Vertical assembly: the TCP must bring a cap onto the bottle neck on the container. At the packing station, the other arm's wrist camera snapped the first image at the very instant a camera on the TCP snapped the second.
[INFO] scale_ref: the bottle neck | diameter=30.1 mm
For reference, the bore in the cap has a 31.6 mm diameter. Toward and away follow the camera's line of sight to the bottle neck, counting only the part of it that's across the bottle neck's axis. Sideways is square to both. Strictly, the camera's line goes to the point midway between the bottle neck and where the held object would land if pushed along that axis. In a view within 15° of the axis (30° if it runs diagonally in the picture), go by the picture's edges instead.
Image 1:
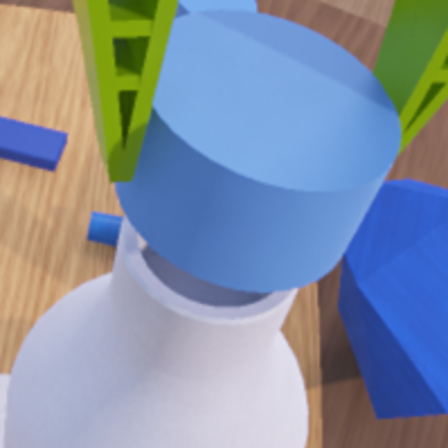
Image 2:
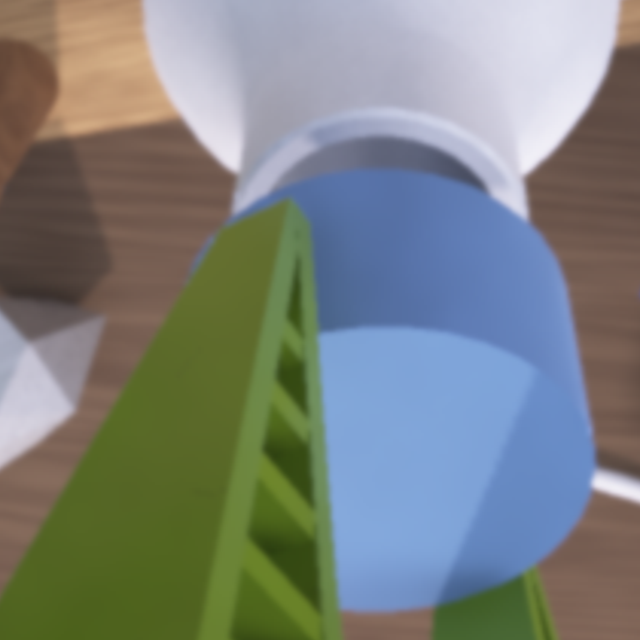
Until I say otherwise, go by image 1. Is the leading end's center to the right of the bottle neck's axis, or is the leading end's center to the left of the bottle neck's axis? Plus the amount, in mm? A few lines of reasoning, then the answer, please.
Leading end at (234, 194), bottle neck at (214, 244)
Gap along the axis ≈ 12.2 mm
Pushed straight on, it lands at (217, 247)
Its miss has a component of 3.8 px to the right
Scale that way ≈ 6.31 px/mm
Offset = 3.8 / 6.31 = 0.6 mm
=> 0.6 mm right

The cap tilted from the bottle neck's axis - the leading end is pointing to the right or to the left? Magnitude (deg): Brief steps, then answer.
Leading end at (234, 194)
20 mm back along its center line: (273, 93)
If it were straight, that would be at (265, 93)
The difference has a component of 7.3 px to the right
At about 7.54 px/mm, that's 7.3 / 7.54 = 1.0 mm
Its rear end leans asin(1.0 / 20) = 3° that way, so its leading end points to the left
=> 3° left

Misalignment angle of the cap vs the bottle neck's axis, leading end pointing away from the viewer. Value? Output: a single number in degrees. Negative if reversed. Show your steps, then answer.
Leading end at (234, 194)
20 mm back along its center line: (273, 93)
If it were straight, that would be at (265, 93)
The difference has a component of 2.6 px away from the viewer
At about 4.57 px/mm, that's 2.6 / 4.57 = 0.6 mm
Its rear end leans asin(0.6 / 20) = 2° that way, so its leading end points toward the viewer
=> -2
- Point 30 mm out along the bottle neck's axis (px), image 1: (258, 102)
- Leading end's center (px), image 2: (374, 321)
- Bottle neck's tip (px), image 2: (379, 238)
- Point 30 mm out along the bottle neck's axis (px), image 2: (379, 449)
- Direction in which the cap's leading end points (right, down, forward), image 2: [-0.03, -0.59, 0.81]
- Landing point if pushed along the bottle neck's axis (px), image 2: (375, 243)
